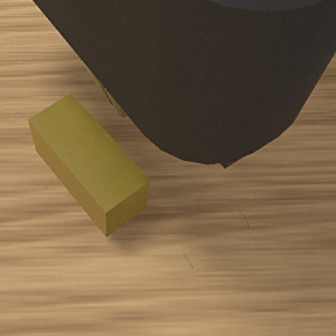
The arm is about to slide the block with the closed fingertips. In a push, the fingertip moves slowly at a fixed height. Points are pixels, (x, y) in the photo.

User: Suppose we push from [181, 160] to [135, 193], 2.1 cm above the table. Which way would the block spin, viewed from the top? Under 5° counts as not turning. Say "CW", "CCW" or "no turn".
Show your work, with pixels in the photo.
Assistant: In the photo, it goes mostly left.
The center of mass is at [88, 164]. Projected to the push's height, it's at [87, 154].
The push's line passes below the center of mass.
Pushing left, below the center of mass, turns it clockwise.
Answer: CW
